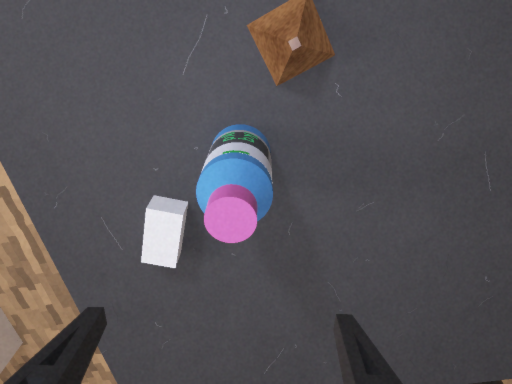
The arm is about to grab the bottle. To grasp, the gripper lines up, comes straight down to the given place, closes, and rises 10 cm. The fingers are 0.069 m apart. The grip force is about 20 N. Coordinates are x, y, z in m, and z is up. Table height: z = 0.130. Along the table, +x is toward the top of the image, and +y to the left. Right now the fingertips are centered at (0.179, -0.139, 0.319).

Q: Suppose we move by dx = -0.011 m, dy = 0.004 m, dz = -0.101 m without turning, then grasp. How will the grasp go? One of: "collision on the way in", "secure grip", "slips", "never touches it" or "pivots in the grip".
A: secure grip

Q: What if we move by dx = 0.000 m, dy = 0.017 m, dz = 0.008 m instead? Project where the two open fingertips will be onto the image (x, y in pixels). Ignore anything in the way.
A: (34, 334) and (277, 341)
